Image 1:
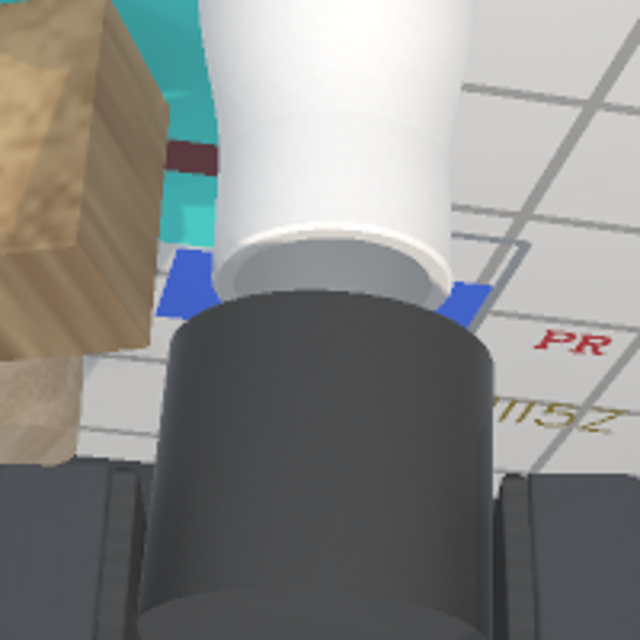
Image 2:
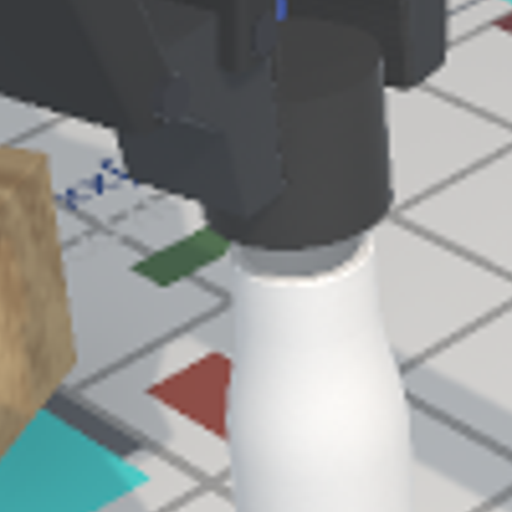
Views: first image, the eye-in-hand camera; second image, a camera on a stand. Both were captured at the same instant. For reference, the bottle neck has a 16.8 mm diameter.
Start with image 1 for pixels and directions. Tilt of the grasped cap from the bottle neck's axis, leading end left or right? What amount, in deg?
3° right
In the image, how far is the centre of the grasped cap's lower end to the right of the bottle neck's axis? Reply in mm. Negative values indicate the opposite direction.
0.0
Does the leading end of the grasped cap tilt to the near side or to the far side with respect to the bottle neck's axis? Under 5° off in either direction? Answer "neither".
neither
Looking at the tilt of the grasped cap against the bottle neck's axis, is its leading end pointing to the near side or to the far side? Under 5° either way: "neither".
neither
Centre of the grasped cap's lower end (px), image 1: (331, 358)
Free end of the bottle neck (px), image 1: (332, 286)
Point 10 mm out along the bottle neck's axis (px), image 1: (330, 425)
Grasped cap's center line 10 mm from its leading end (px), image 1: (321, 508)
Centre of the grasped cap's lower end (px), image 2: (297, 204)
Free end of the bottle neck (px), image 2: (301, 244)
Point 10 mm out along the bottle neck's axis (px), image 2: (294, 169)
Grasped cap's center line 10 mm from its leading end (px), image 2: (290, 126)
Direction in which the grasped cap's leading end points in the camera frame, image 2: [0.07, 0.88, 0.47]
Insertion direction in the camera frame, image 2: [0.07, 0.85, 0.52]
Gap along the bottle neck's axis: 5.4 mm
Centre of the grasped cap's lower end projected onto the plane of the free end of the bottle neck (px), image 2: (301, 244)
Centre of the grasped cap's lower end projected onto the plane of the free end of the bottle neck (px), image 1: (332, 286)
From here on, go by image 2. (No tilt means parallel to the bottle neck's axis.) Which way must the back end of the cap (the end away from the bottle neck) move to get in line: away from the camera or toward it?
Toward it
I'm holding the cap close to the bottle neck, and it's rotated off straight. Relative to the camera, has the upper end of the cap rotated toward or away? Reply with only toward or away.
away
